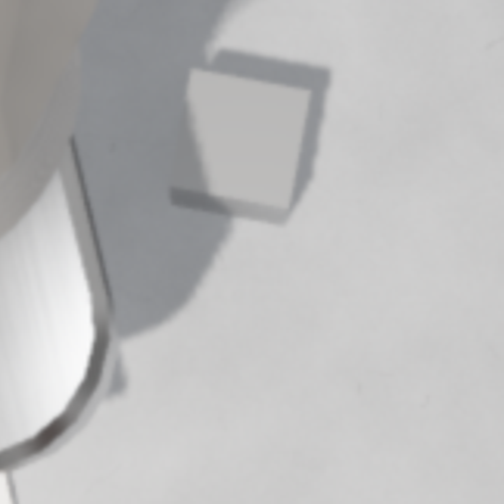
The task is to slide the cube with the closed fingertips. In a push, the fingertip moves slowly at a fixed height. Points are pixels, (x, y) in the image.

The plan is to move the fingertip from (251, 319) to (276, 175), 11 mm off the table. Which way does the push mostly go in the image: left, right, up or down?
up

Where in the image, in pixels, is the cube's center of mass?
(239, 149)

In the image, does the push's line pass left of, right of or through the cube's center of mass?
Right of it

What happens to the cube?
It slides, and turns counterclockwise by about 25° (seen from above).
